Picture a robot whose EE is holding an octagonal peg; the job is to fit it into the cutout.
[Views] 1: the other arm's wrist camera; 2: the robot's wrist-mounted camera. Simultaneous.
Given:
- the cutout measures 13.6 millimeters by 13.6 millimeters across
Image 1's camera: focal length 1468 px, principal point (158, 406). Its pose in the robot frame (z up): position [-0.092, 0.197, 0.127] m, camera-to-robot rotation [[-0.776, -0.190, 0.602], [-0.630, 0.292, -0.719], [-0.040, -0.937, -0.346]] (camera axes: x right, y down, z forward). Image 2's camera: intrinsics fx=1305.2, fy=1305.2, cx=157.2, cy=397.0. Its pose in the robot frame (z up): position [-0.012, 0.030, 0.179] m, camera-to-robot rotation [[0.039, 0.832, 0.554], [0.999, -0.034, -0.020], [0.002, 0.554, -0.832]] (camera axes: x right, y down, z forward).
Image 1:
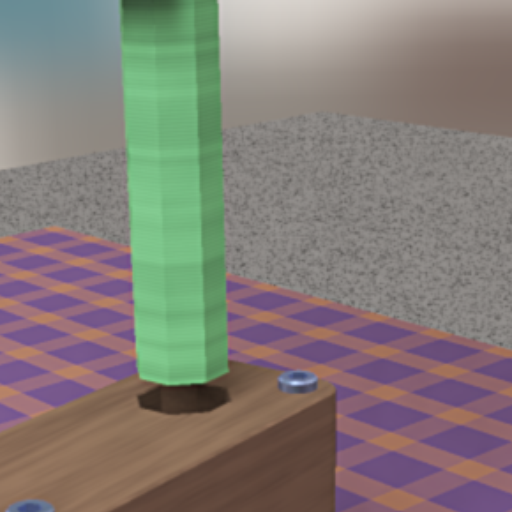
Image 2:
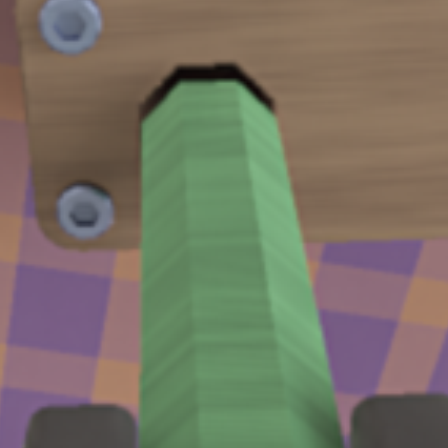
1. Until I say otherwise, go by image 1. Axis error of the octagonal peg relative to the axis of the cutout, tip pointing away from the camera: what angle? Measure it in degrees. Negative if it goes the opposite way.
0
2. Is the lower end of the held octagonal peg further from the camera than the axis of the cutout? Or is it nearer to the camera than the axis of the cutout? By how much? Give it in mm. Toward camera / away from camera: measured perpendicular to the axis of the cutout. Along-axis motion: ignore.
0.0 mm
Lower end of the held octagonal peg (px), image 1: (182, 369)
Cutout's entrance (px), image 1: (183, 397)
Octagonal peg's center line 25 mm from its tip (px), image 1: (176, 206)
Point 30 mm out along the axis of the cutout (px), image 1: (176, 203)
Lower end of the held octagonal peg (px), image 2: (209, 146)
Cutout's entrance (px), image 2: (207, 129)
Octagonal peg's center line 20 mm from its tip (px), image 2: (218, 236)
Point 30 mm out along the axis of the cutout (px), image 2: (219, 265)
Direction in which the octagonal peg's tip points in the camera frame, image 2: [-0.01, -0.55, 0.83]
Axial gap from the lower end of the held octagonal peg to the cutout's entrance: 4.6 mm
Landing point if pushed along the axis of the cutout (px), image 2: (207, 129)
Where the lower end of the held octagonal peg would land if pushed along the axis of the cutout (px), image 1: (183, 397)
